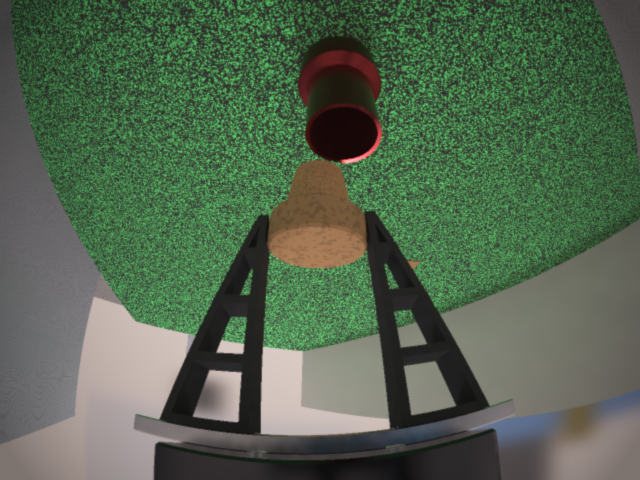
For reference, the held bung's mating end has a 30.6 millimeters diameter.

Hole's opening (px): (343, 135)
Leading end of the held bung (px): (318, 176)
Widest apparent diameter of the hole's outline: 69 px
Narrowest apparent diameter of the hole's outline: 53 px
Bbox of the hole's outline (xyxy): [309, 107, 377, 159]
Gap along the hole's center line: 3.1 mm
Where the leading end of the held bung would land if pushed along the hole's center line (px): (318, 172)
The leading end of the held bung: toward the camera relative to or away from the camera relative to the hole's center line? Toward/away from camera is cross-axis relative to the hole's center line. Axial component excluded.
Away
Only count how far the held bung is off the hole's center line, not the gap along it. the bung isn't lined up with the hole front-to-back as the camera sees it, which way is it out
back, away from the camera
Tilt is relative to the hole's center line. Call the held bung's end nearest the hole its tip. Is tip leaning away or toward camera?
toward
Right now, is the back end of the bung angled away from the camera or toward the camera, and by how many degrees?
Away from the camera, 3 degrees
